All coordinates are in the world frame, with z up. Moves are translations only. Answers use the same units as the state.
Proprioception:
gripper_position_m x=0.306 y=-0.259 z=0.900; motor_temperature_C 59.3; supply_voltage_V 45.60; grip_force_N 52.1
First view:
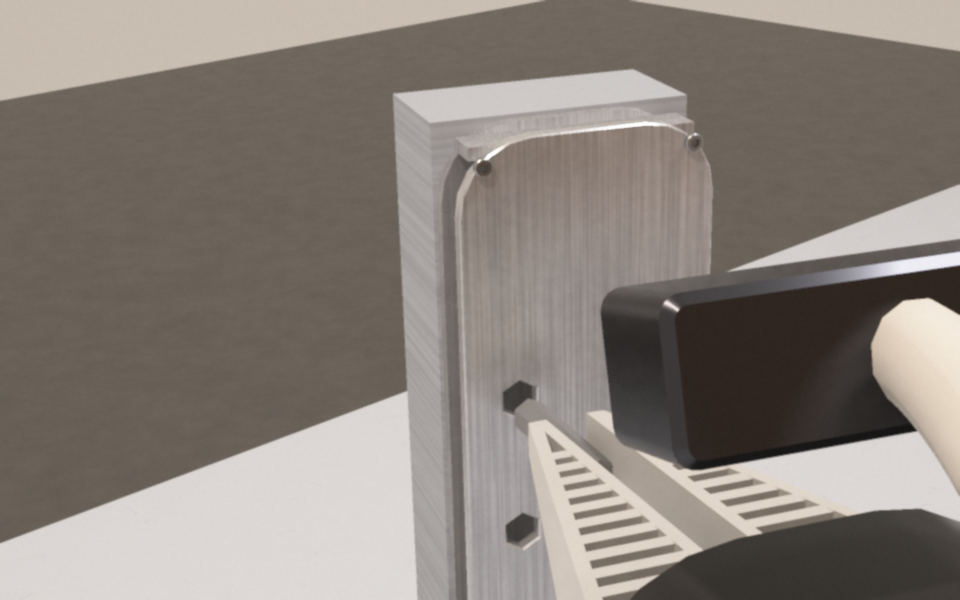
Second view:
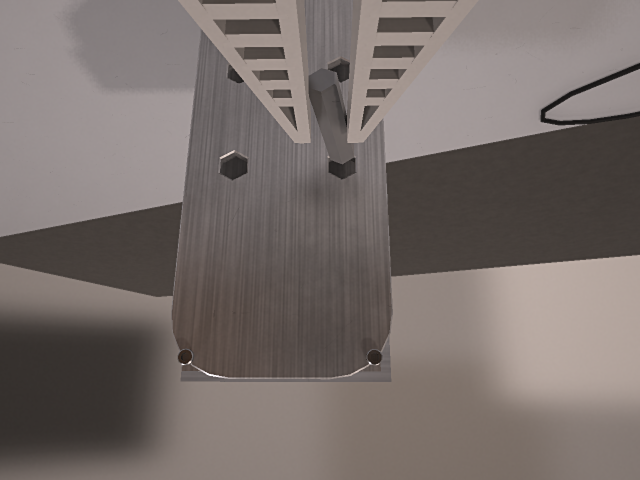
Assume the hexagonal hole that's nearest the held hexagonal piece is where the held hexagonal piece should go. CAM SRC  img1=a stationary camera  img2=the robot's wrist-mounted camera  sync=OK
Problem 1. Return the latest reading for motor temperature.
59.3 C

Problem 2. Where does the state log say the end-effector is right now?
x=0.306 y=-0.259 z=0.900
